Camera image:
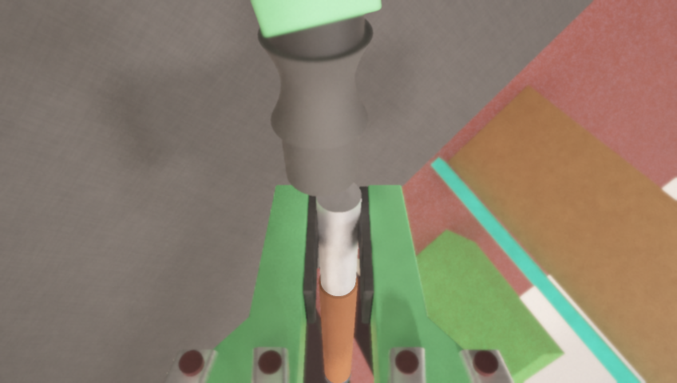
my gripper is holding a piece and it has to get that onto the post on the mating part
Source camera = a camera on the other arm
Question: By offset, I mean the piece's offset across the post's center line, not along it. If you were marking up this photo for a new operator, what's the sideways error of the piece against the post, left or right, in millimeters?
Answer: Left, 4 mm

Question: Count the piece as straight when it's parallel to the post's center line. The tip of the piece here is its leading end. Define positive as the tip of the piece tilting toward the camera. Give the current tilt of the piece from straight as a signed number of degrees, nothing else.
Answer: 2

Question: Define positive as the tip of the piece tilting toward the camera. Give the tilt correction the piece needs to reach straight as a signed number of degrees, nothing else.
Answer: -2

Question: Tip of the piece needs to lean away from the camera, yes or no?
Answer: Yes
